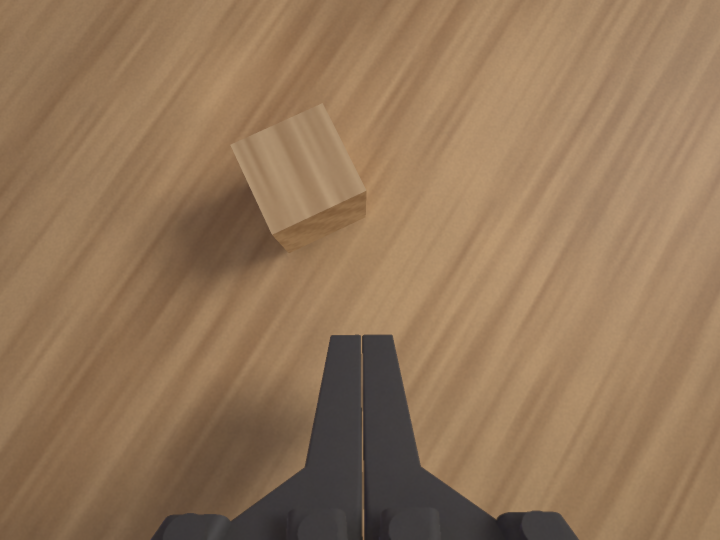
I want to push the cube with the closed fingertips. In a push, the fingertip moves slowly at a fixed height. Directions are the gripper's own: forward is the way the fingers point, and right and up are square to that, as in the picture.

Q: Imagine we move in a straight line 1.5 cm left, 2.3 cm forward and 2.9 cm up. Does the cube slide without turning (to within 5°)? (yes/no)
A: no

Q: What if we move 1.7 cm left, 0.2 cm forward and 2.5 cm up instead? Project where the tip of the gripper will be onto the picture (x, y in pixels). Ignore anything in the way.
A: (268, 258)
